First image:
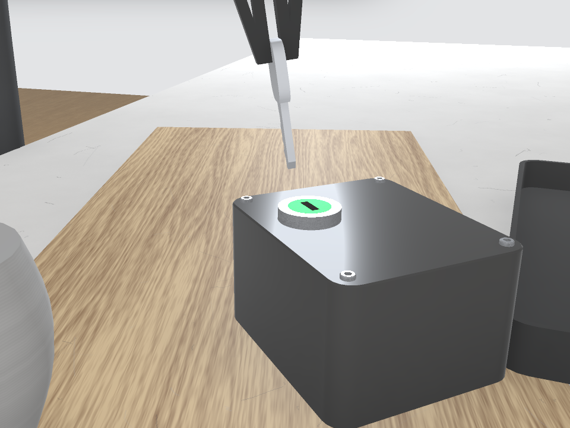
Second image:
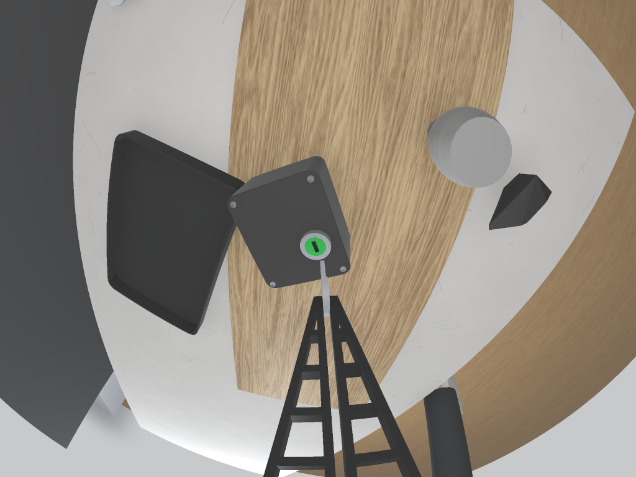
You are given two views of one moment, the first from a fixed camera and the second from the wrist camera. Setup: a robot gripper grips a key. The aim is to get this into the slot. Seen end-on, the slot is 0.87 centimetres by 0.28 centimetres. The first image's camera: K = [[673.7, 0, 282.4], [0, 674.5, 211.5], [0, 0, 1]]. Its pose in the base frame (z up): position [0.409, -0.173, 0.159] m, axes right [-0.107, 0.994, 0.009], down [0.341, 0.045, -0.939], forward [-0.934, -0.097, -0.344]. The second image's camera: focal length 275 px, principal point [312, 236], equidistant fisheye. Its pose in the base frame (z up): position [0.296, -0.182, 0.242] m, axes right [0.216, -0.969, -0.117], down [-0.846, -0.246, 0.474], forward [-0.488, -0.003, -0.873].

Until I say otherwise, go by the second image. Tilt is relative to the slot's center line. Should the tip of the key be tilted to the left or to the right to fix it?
The tip should be tilted to the right.
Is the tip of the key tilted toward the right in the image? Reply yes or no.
no
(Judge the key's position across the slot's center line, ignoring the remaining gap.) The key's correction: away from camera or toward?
Toward the camera.
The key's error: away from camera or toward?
Away from the camera.
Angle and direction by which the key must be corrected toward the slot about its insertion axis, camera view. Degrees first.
18° counterclockwise
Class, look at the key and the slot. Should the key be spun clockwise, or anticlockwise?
anticlockwise
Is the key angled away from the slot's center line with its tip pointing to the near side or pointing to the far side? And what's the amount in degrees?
near side, 1°
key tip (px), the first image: [291, 167]
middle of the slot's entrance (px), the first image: [309, 206]
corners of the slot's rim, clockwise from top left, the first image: [299, 202], [307, 201], [319, 209], [312, 210]
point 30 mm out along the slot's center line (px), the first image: [311, 115]
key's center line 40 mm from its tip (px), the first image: [274, 42]
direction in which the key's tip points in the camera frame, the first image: [0.13, 0.94, 0.33]
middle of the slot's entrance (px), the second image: [315, 246]
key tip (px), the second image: [322, 263]
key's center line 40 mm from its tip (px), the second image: [326, 307]
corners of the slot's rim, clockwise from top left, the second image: [311, 241], [315, 240], [319, 251], [315, 252]
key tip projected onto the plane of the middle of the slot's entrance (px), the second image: [323, 253]
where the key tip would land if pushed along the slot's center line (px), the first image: [290, 201]
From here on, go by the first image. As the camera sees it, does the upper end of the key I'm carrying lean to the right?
No
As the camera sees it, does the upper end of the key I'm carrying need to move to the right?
Yes
